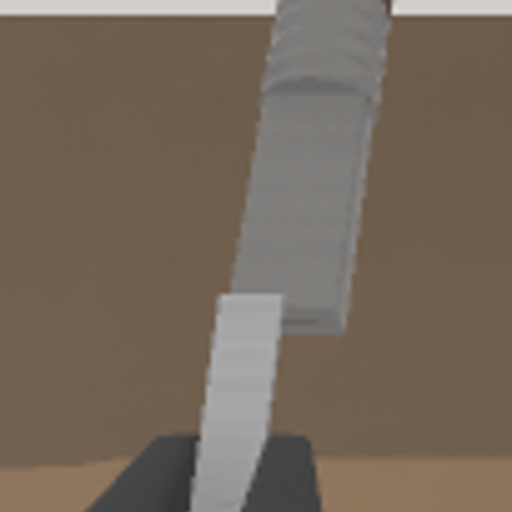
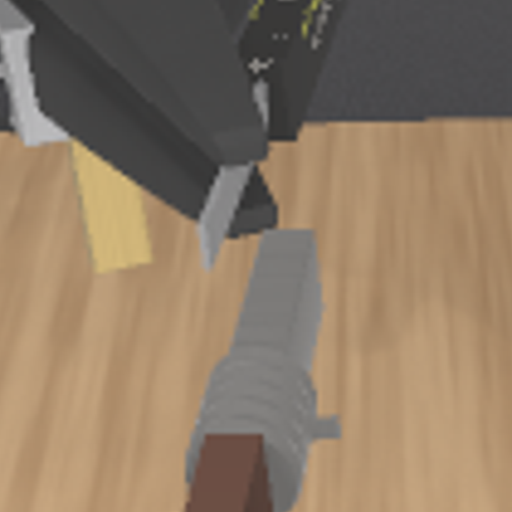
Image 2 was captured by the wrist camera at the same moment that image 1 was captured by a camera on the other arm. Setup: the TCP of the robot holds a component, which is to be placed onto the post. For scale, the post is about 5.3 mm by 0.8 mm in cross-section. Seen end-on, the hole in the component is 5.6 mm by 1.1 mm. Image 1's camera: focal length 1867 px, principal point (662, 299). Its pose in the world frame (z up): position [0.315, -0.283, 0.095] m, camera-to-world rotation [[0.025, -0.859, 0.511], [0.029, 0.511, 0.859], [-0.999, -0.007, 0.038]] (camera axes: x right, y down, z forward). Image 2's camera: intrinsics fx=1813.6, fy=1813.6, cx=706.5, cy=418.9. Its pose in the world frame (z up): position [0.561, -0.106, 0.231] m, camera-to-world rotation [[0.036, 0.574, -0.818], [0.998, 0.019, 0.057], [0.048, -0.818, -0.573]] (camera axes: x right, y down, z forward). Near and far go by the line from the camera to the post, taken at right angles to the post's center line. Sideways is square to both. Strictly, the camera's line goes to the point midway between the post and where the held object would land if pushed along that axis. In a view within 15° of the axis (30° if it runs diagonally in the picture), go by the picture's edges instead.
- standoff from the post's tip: 3.0 mm
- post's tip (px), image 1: (252, 295)
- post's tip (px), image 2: (204, 247)
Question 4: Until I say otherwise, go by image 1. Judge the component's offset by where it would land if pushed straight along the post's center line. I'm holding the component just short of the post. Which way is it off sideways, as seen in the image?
Right.
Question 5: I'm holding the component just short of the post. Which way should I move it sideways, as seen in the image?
Left.
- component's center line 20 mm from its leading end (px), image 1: (314, 141)
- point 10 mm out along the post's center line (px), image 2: (184, 295)
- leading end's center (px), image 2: (293, 269)
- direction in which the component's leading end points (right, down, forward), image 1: [-0.02, 0.85, -0.53]
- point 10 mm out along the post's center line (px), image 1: (265, 196)
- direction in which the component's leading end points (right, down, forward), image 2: [-0.06, -0.57, 0.82]
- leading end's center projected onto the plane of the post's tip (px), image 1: (283, 350)
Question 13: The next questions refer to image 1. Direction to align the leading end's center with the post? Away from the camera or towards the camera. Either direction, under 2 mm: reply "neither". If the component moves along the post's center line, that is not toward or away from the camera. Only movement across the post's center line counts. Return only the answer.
towards
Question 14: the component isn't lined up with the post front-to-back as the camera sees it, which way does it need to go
forward, toward the camera
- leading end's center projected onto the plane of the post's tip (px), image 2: (298, 255)
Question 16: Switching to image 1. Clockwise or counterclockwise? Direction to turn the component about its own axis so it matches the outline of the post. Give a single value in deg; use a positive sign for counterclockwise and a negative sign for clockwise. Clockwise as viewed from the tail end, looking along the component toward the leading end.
0
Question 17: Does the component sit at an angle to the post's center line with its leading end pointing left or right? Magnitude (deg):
2° left
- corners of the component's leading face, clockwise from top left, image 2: (262, 228), (314, 227), (324, 309), (273, 310)
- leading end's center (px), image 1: (286, 321)
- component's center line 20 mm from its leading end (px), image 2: (267, 377)
